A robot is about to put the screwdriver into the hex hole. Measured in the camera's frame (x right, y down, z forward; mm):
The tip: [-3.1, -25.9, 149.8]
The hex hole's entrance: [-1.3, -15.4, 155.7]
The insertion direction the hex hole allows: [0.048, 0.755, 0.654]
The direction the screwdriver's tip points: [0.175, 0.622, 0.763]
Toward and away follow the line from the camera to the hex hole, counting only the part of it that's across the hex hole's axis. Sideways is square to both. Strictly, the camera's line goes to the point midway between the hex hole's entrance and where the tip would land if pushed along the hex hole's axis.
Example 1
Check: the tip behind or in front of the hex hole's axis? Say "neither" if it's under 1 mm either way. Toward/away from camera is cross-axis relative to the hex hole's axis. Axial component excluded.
Behind

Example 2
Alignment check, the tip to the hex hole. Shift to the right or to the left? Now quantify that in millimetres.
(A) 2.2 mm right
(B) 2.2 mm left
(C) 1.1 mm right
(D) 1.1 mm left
C

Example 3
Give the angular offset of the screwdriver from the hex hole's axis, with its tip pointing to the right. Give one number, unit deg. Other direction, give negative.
+8

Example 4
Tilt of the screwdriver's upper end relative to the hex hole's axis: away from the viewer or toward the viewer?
Toward
